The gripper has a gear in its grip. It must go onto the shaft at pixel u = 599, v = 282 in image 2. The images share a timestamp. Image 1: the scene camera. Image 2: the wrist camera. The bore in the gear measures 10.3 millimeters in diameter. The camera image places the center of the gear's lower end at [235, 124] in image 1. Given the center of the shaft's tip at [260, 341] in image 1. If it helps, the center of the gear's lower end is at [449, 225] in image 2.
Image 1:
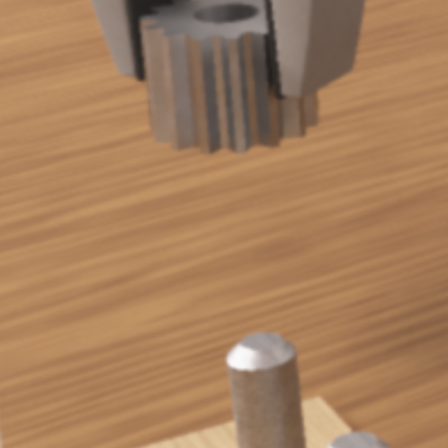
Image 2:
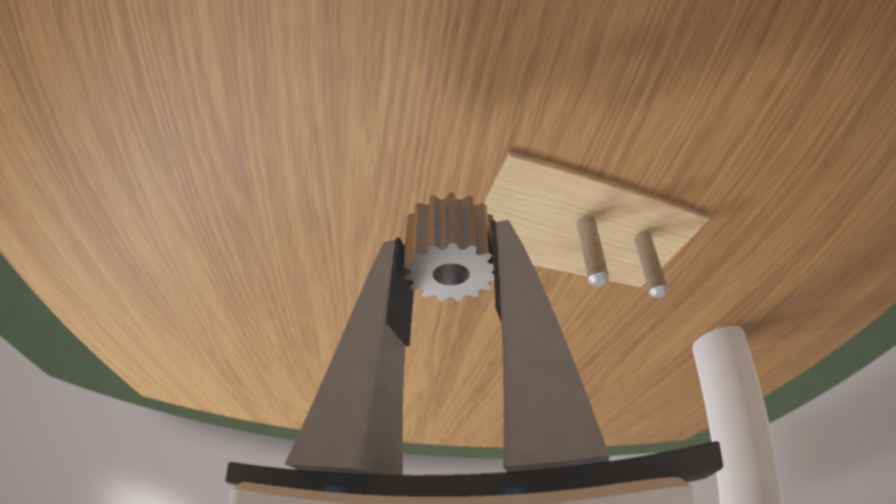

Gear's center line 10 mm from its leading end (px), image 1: [231, 64]
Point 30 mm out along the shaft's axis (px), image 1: [234, 115]
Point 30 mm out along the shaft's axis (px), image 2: [613, 352]
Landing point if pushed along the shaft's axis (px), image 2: [450, 210]
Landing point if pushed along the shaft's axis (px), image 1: [239, 159]

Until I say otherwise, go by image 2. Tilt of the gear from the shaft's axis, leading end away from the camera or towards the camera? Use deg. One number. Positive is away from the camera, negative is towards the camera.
+0.1

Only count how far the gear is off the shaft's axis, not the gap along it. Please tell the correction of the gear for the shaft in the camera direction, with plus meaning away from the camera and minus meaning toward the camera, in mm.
+50.1 mm

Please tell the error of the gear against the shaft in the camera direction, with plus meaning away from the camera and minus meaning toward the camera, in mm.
-50.1 mm

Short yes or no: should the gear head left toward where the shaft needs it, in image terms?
No

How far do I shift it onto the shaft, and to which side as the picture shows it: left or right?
47.7 mm to the right

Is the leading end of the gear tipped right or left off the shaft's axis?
Left

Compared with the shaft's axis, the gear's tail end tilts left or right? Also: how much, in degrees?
2.4 deg right

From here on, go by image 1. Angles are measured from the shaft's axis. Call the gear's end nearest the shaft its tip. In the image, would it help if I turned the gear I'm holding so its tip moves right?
Yes

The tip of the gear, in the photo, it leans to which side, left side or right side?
left
